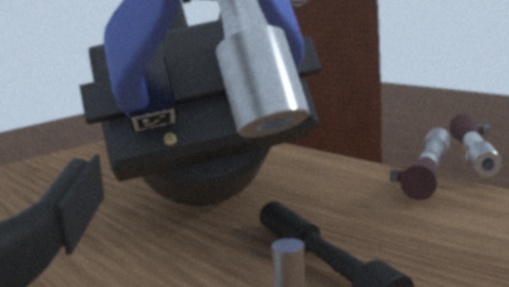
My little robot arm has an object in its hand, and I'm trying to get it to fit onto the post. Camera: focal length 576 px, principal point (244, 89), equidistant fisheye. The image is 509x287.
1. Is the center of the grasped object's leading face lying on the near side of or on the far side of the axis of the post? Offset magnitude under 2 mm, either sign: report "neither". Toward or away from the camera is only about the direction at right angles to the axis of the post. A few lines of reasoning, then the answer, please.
Lower end at (274, 124), post at (287, 245)
Gap along the axis ≈ 28.7 mm
Pushed straight on, it lands at (281, 253)
Its miss has a component of 7.4 px to the near side
Scale that way ≈ 2.05 px/mm
Offset = 7.4 / 2.05 = 3.6 mm
=> Near side

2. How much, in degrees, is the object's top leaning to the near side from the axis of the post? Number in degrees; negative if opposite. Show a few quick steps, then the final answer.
If it were straight, the object would be seen about 76° from end-on
It's seen about 105° from end-on
Its top leans 105 - 76 = 29° to the far side, so its lower end points to the near side
=> -29

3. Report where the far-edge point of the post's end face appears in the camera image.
(287, 238)

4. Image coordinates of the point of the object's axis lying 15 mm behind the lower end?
(254, 57)

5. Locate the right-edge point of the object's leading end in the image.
(309, 114)

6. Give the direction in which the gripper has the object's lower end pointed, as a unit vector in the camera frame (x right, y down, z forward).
[0.26, 0.91, -0.32]
